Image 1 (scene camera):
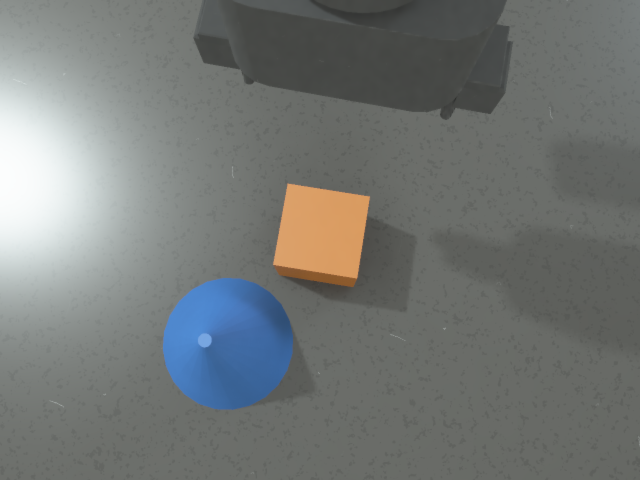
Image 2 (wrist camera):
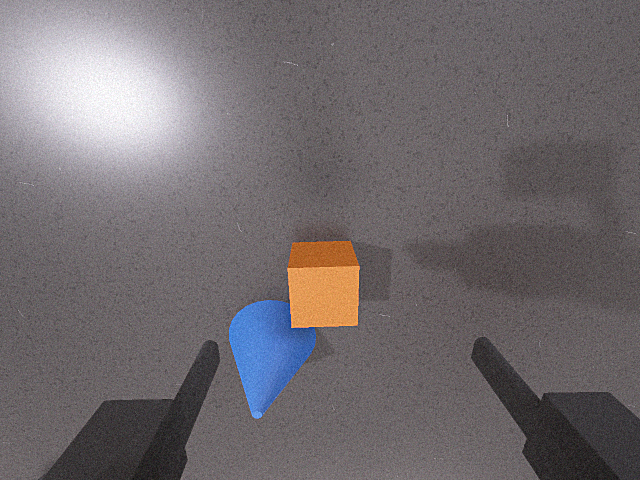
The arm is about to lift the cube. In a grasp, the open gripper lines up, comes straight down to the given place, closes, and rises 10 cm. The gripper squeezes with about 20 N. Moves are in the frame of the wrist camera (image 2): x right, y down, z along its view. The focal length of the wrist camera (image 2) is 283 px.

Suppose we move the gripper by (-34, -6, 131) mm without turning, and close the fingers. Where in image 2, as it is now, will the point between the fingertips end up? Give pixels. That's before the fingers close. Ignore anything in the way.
(286, 276)

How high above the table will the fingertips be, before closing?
17 mm

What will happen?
A finger hits the cube on the way in.

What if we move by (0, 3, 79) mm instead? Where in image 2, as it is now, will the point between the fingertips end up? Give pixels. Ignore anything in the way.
(334, 302)

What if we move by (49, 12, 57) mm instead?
(432, 329)

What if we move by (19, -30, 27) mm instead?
(388, 250)
